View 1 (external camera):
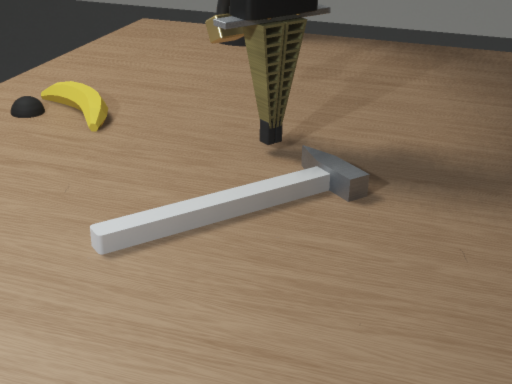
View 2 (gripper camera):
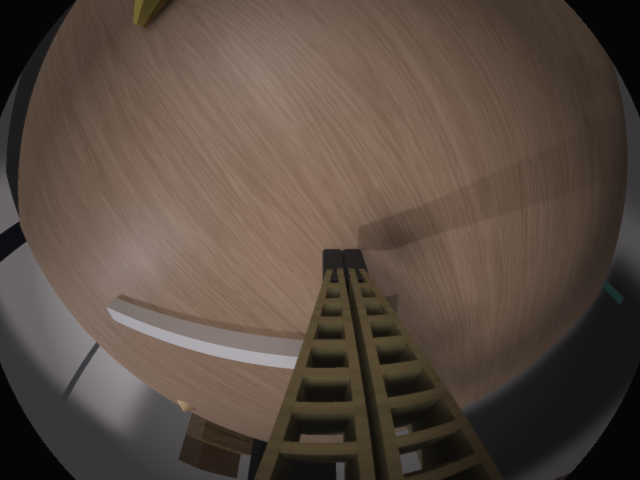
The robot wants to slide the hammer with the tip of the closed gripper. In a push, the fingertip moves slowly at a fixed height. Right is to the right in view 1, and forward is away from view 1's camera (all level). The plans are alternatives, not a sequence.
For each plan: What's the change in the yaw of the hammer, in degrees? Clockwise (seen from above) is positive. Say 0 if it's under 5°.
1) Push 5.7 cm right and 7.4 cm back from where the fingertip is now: 26
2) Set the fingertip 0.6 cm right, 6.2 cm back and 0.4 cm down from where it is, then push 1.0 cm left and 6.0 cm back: -22
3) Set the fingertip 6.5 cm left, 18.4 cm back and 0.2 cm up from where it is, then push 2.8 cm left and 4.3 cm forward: 14
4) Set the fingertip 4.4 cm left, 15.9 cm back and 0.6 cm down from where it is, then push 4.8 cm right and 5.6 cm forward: 18
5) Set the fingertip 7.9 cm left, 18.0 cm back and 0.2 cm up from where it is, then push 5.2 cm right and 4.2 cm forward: 0
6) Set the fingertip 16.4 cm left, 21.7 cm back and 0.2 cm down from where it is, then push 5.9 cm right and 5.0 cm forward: 0
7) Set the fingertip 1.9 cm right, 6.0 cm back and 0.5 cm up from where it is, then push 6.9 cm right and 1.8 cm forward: 58
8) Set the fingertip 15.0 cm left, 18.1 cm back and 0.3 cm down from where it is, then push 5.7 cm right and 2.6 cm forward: 0
